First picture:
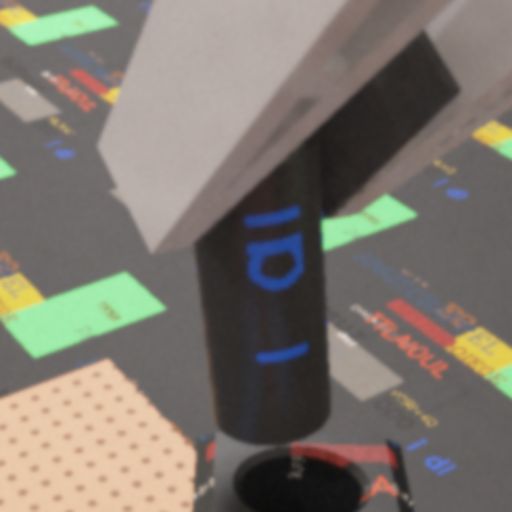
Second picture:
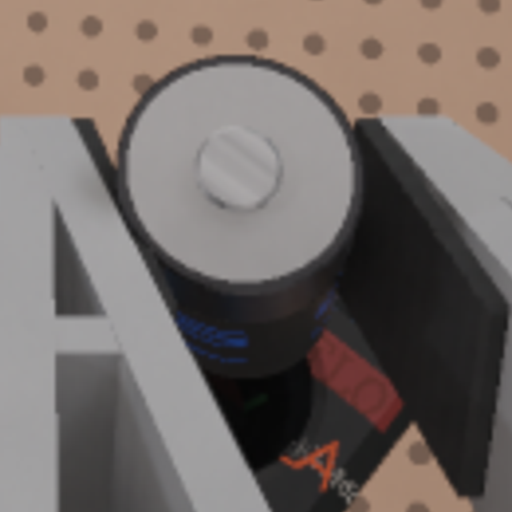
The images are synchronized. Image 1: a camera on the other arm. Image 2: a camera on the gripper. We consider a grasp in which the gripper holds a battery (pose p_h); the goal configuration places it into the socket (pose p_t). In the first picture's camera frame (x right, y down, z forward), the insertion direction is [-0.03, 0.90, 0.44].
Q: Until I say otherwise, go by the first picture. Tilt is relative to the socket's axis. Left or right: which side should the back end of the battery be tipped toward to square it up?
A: Right

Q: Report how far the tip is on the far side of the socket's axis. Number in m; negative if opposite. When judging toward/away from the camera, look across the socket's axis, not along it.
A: 0.005

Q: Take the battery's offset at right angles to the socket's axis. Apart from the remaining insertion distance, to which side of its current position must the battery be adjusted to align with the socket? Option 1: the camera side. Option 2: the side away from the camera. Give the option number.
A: 1

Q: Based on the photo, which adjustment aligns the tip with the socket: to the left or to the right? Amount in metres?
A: Right, 0.004 m

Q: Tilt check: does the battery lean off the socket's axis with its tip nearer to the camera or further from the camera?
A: Further

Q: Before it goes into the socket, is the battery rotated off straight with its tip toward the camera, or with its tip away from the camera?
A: It's rotated with its tip away from the camera.

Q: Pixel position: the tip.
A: (272, 411)

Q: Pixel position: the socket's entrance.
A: (301, 483)

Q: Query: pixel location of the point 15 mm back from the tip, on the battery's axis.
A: (263, 305)

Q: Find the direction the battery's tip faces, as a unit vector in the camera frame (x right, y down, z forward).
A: [0.08, 0.84, 0.53]

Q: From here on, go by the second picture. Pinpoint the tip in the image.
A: (238, 286)

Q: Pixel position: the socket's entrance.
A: (222, 380)

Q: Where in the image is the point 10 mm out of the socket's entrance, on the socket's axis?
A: (241, 367)

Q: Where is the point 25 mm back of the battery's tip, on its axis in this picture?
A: (238, 237)

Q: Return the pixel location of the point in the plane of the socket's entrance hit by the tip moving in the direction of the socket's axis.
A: (226, 296)

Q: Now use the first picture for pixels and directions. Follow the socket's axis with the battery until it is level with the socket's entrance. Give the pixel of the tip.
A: (269, 456)
